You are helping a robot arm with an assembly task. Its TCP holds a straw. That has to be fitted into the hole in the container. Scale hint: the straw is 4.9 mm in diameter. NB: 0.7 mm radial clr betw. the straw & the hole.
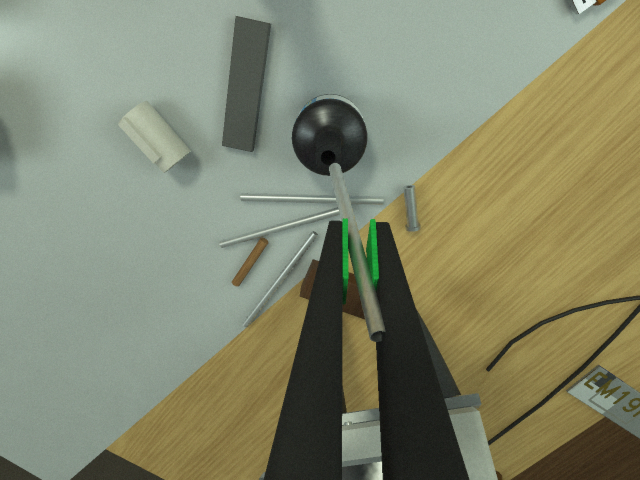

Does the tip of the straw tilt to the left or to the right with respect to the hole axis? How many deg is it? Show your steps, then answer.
Tip at (334, 168)
50 mm back along its center line: (355, 248)
If it were straight, that would be at (334, 210)
The difference has a component of 22.9 px to the right
At about 3.17 px/mm, that's 22.9 / 3.17 = 7.2 mm
Its rear end leans asin(7.2 / 50) = 8° that way, so its tip points to the left
So: 8 degrees left
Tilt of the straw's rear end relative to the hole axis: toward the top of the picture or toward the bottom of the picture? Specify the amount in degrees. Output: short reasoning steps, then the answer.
Tip at (334, 168)
50 mm back along its center line: (355, 248)
If it were straight, that would be at (334, 210)
The difference has a component of 41.2 px toward the bottom of the picture
At about 2.91 px/mm, that's 41.2 / 2.91 = 14.2 mm
Its rear end leans asin(14.2 / 50) = 16° that way, so its tip points toward the top of the picture
So: 16 degrees down
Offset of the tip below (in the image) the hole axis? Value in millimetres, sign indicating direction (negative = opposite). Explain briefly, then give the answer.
Tip at (334, 168), hole at (328, 157)
Gap along the axis ≈ 6.5 mm
Pushed straight in, it lands at (334, 164)
Its miss has a component of 6.7 px toward the bottom of the picture
Scale that way ≈ 2.32 px/mm
Offset = 6.7 / 2.32 = 2.9 mm
So: 2.9
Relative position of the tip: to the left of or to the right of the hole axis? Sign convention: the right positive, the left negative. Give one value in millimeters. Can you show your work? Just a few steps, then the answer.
Tip at (334, 168), hole at (328, 157)
Gap along the axis ≈ 6.5 mm
Pushed straight in, it lands at (334, 164)
Its miss has a component of 6.8 px to the right
Scale that way ≈ 2.35 px/mm
Offset = 6.8 / 2.35 = 2.9 mm
So: 2.9
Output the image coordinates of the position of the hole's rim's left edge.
(320, 157)
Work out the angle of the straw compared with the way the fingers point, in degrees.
14
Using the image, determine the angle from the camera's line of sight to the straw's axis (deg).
32
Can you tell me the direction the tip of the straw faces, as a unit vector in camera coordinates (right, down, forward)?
[-0.11, -0.65, 0.75]
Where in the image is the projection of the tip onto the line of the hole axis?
(327, 161)
